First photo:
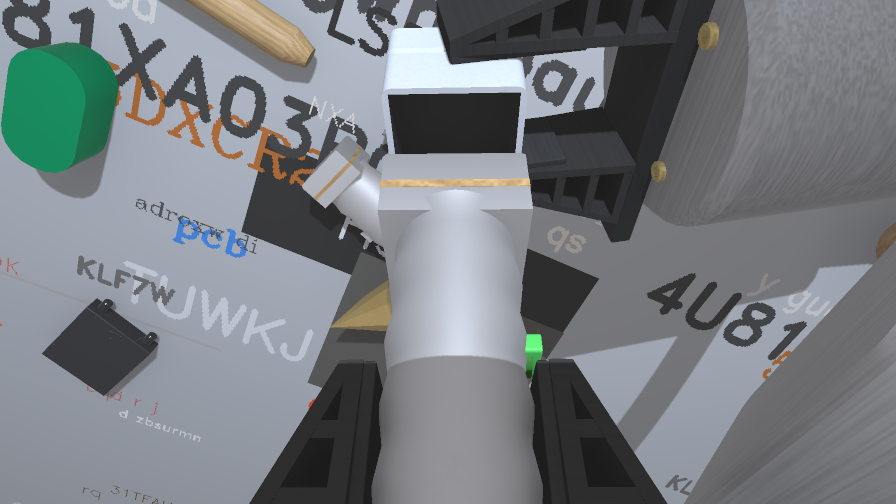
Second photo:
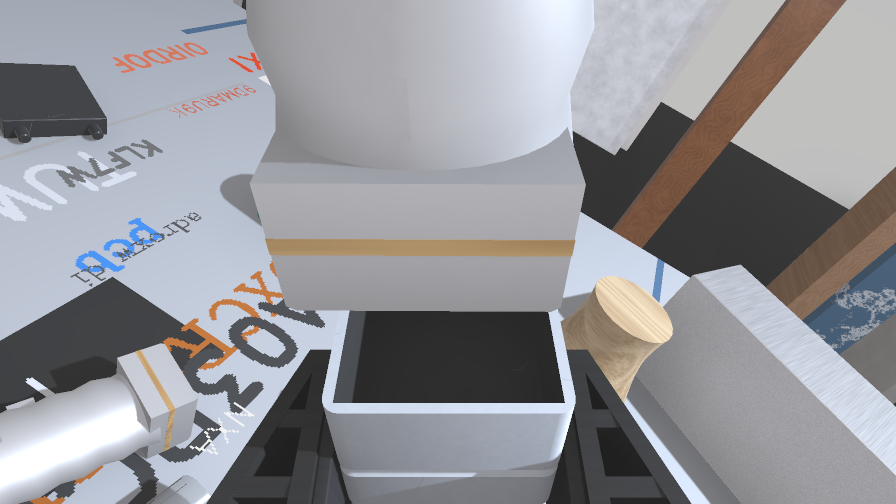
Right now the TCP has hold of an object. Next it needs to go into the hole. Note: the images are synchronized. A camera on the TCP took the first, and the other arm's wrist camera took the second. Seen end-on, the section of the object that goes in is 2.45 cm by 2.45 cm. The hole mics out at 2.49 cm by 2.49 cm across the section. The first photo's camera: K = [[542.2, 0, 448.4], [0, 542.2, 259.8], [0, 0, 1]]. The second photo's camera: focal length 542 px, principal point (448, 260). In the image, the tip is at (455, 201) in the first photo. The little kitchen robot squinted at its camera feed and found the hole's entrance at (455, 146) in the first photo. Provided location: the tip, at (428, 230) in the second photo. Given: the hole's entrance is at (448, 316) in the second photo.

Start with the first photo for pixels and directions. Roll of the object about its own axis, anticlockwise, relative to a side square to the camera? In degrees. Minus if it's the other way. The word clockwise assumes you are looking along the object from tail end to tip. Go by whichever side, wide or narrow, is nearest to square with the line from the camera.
0
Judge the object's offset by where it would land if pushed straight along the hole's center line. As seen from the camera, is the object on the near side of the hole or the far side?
far
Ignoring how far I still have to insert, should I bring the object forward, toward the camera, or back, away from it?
I should bring it forward.
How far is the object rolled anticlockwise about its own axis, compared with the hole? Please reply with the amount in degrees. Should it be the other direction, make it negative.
0
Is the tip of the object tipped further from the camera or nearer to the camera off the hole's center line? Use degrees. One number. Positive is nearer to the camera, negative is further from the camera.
0
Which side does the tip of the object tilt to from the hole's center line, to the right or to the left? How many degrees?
0°
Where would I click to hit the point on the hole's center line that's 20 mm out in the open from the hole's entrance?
(455, 217)
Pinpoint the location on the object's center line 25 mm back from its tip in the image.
(455, 309)
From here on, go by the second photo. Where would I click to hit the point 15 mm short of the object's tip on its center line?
(424, 99)
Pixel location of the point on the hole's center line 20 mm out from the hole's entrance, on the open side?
(448, 181)
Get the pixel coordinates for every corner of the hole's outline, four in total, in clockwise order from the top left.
(360, 250), (537, 250), (565, 403), (332, 403)
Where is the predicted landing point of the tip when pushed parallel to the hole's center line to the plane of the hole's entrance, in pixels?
(431, 315)
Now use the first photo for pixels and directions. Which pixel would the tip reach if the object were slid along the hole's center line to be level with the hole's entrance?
(454, 154)
